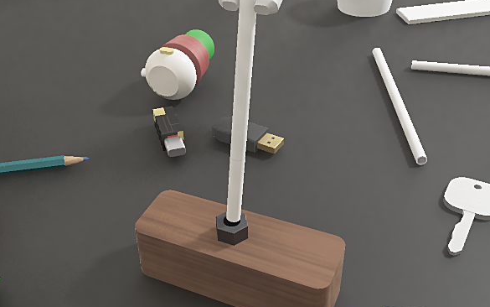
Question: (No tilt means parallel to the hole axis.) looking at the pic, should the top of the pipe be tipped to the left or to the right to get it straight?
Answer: left

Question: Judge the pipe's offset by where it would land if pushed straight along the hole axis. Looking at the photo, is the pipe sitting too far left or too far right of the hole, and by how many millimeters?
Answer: Too far right, 1 mm

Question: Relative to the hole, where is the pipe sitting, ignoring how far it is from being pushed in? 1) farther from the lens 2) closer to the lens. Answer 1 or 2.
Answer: 1
